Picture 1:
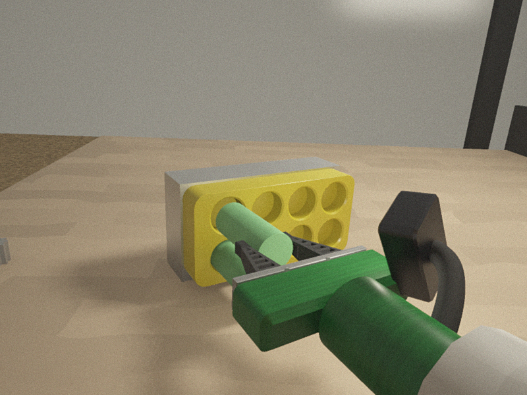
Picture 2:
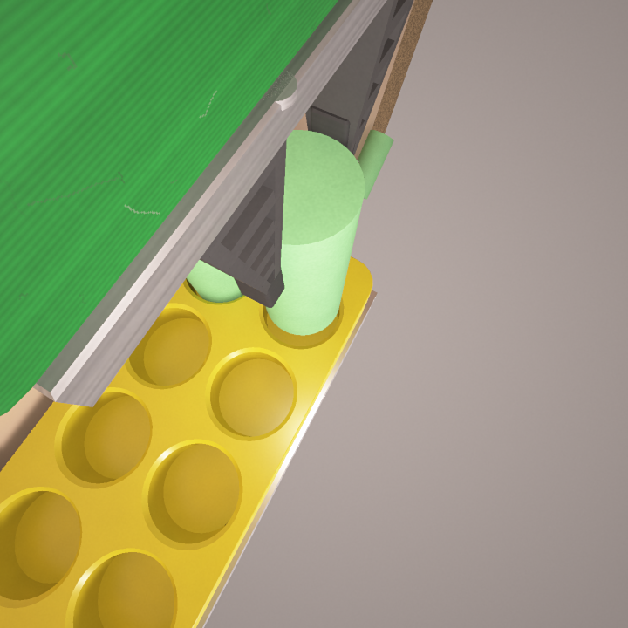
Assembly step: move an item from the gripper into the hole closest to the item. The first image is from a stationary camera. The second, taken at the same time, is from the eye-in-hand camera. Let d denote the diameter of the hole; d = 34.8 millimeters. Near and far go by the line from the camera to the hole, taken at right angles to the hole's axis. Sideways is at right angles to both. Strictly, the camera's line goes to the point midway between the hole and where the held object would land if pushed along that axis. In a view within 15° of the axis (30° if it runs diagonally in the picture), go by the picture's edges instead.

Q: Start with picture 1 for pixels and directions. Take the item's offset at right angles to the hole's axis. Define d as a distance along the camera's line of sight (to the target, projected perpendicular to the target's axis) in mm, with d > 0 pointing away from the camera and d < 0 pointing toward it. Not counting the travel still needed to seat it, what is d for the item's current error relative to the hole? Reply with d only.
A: -1.0
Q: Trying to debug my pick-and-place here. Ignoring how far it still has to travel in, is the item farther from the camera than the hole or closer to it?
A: Closer
